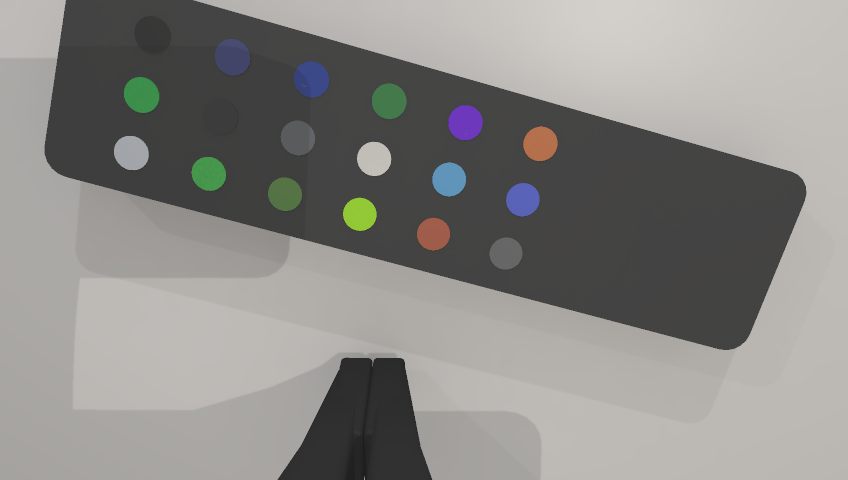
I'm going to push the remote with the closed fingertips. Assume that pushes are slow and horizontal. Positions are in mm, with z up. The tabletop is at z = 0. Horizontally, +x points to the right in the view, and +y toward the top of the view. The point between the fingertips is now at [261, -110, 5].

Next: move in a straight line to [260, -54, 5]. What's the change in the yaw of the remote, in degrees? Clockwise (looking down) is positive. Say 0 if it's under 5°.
19

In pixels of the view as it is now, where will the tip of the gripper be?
[367, 147]

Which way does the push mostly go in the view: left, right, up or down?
up

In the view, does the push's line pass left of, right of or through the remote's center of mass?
Left of it
